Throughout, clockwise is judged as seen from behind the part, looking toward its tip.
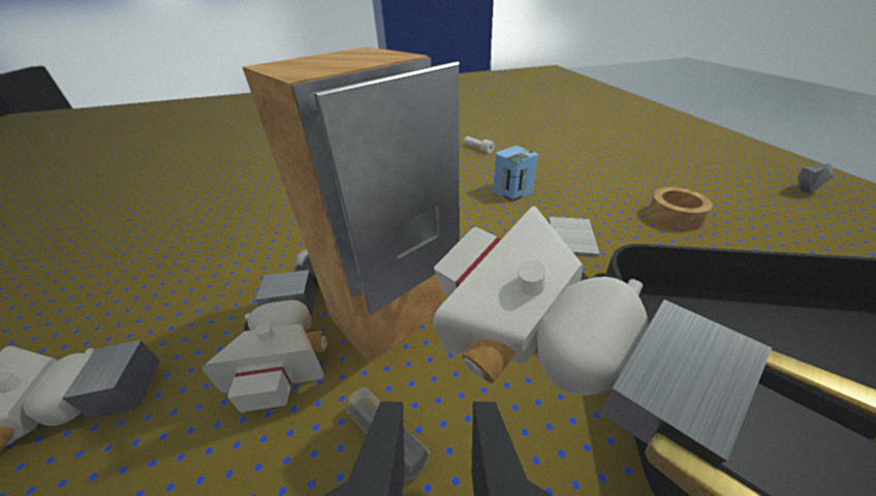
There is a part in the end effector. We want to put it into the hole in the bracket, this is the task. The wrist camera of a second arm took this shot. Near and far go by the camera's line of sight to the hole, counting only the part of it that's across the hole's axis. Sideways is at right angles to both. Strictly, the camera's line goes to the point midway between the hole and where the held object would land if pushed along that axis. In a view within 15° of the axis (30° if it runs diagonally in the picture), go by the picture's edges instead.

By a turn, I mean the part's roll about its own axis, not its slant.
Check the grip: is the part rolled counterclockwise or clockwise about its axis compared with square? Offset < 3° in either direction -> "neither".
Counterclockwise
